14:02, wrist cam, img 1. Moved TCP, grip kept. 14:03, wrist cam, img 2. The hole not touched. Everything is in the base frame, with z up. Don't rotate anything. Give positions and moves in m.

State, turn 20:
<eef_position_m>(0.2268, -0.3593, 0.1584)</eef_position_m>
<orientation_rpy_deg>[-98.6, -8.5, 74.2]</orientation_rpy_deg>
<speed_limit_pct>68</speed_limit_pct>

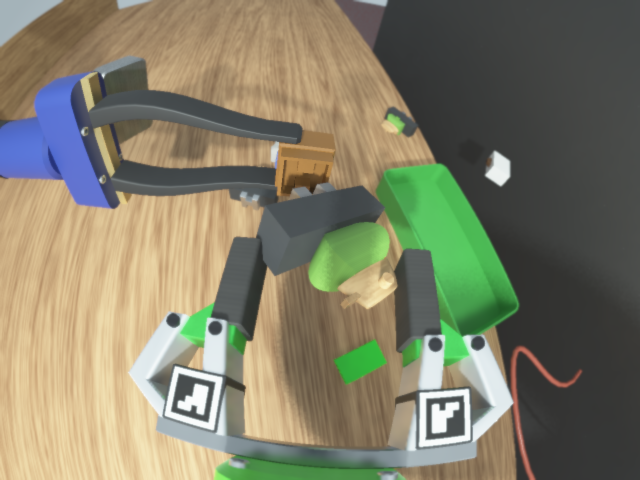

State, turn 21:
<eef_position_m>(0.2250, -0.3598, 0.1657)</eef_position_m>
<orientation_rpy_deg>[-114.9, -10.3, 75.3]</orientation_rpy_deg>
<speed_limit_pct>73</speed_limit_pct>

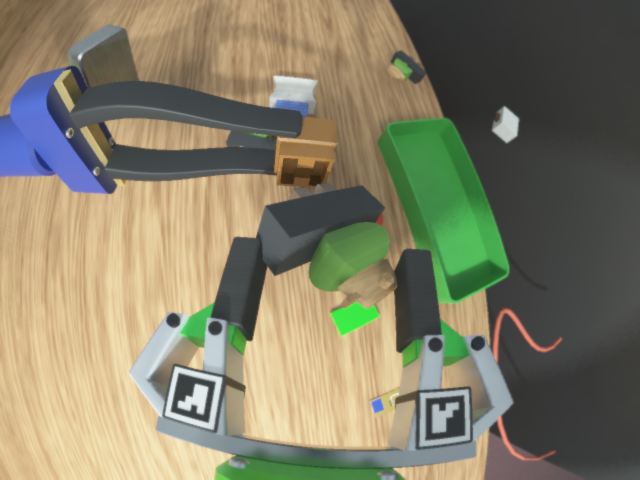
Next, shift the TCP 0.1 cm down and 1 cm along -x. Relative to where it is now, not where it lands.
(-0.0100, 0.0000, -0.0010)
